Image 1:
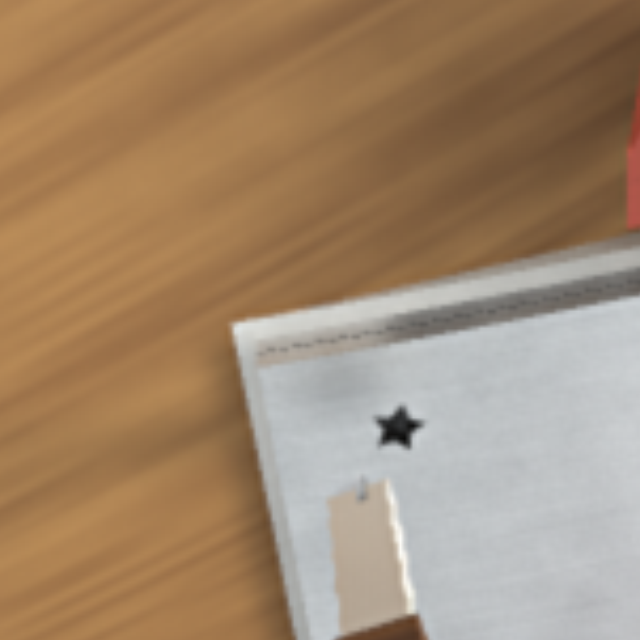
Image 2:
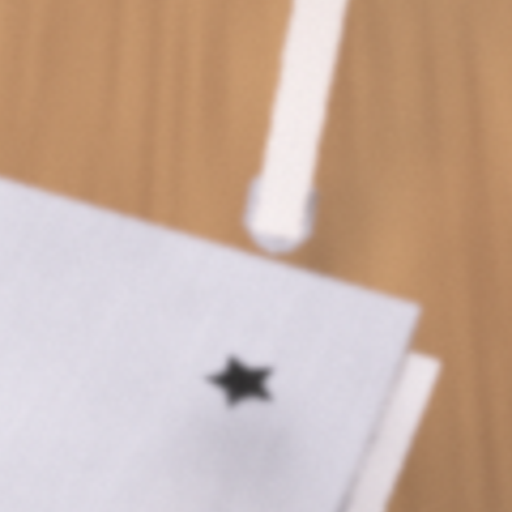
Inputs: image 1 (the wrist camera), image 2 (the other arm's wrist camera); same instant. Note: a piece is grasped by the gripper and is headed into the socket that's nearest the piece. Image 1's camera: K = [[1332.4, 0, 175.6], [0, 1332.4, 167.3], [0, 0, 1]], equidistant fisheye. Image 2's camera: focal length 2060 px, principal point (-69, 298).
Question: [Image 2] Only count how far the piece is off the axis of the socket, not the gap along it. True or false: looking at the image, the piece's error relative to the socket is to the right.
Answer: True
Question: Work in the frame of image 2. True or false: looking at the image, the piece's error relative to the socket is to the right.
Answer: True
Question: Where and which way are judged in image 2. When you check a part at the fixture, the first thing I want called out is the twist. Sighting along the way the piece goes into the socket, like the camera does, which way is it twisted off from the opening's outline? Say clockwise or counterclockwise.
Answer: counterclockwise
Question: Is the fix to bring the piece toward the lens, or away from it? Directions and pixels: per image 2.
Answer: Toward the lens, 6.4 mm.
